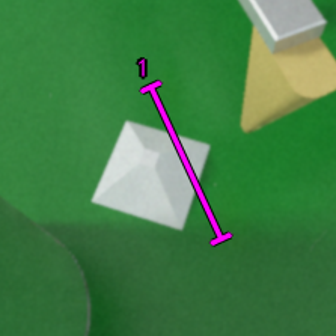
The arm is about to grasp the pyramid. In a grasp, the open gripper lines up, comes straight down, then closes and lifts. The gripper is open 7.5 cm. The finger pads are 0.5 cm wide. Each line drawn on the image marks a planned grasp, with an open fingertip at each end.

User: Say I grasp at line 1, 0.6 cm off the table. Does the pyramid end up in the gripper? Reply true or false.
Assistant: false
